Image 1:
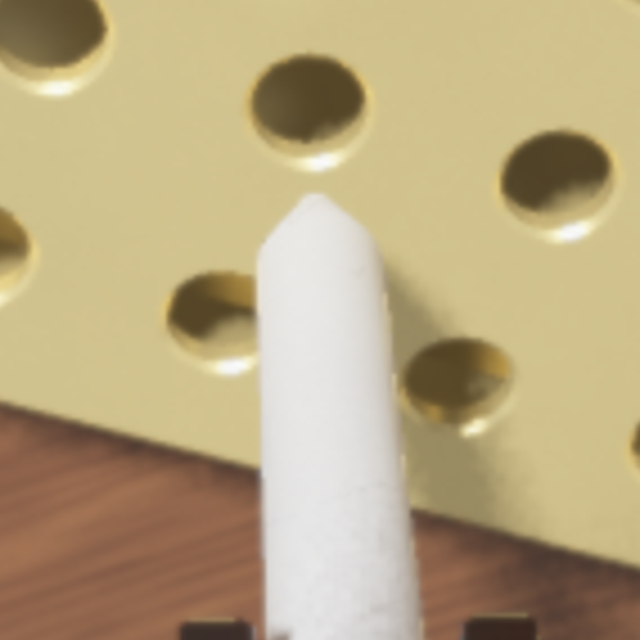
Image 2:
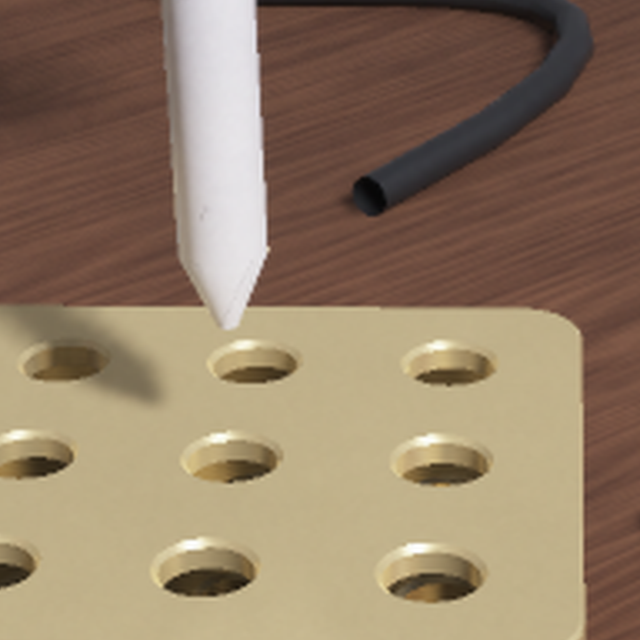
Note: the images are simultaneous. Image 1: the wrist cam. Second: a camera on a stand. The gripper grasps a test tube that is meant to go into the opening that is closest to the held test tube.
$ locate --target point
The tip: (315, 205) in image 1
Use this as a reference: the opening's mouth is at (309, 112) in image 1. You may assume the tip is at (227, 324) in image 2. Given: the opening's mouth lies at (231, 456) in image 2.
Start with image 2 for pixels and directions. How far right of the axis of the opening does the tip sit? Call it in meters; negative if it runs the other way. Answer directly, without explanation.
0.0003

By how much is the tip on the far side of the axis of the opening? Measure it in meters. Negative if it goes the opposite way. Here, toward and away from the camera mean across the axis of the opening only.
-0.0013

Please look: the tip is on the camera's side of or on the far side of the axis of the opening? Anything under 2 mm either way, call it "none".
none
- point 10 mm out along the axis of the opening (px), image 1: (313, 179)
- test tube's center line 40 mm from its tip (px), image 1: (341, 577)
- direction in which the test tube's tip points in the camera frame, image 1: [-0.03, -0.57, 0.82]
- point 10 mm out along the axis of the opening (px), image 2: (226, 370)
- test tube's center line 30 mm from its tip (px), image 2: (210, 41)
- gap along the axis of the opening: 0.0159 m
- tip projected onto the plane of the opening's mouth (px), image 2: (235, 463)
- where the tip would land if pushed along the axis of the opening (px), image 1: (308, 96)

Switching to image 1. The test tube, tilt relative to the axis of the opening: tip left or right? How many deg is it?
0 deg
